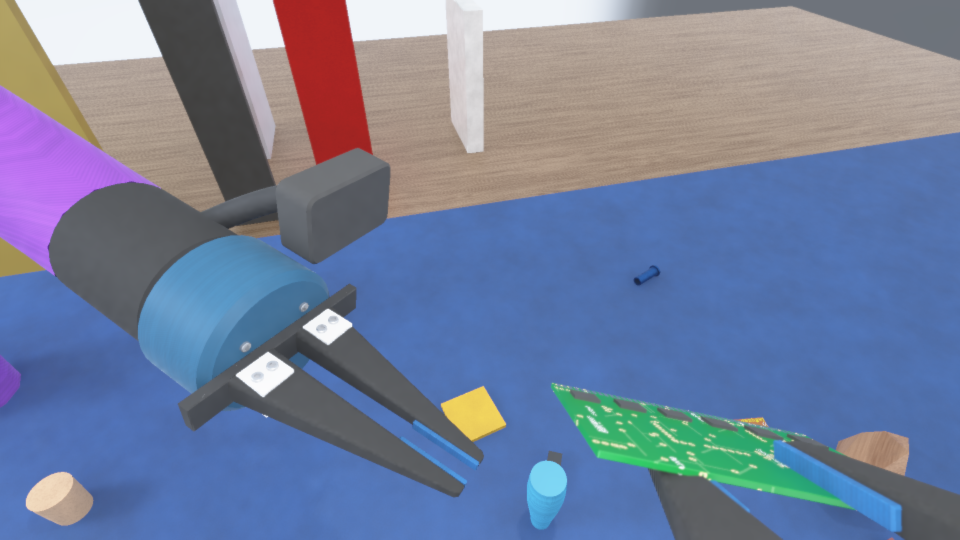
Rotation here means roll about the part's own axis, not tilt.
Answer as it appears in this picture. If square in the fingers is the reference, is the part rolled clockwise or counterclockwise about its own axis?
Clockwise
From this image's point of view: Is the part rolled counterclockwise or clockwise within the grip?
Clockwise
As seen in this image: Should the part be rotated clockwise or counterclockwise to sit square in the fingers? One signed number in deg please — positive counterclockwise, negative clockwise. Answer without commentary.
12.8
